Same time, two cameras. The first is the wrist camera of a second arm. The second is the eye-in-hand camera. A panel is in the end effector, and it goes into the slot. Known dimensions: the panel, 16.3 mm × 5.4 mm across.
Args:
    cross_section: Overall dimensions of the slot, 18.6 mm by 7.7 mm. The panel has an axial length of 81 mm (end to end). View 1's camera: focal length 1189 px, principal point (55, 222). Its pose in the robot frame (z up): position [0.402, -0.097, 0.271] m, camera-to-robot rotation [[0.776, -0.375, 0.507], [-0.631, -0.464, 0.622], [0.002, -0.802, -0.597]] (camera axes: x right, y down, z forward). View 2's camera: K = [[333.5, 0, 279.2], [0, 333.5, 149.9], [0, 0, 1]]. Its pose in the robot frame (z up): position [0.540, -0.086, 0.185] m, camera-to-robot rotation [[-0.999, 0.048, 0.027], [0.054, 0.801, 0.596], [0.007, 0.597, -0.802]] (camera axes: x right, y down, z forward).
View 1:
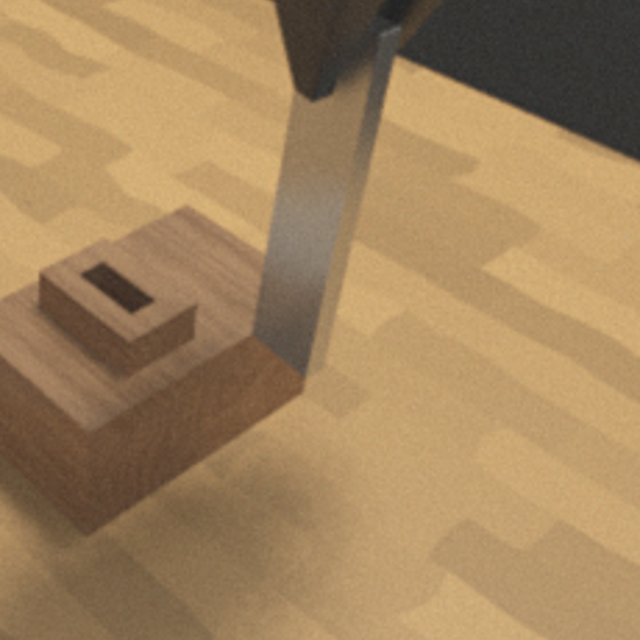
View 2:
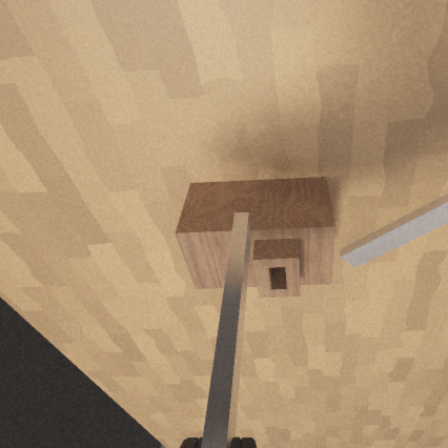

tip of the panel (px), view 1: (287, 351)
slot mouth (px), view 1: (116, 286)
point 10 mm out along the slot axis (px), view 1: (118, 252)
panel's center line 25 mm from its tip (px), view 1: (304, 262)
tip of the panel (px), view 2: (243, 226)
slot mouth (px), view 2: (278, 279)
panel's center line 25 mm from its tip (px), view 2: (237, 283)
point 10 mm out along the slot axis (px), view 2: (278, 299)
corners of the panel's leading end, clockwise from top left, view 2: (234, 212), (248, 212), (250, 240), (237, 240)
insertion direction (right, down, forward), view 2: [-0.01, -0.60, 0.80]
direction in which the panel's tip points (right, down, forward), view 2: [-0.01, -0.57, 0.82]
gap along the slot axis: 2.8 mm
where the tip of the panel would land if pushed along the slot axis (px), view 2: (243, 221)
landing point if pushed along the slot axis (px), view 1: (285, 361)
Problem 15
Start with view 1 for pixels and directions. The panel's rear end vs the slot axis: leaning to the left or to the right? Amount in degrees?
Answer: 1° right
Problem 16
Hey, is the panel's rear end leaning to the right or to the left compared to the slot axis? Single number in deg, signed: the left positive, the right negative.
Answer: -1
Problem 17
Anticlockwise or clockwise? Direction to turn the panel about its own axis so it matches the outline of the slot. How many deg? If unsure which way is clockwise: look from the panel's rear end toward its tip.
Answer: 3° anticlockwise
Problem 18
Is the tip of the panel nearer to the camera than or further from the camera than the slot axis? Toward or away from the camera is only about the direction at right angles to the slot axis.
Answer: nearer
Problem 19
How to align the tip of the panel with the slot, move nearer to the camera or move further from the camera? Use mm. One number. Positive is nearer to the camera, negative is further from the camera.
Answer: -19.1
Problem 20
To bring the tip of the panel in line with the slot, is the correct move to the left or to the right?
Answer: left
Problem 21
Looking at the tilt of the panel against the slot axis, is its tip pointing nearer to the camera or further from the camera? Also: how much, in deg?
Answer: 1° further
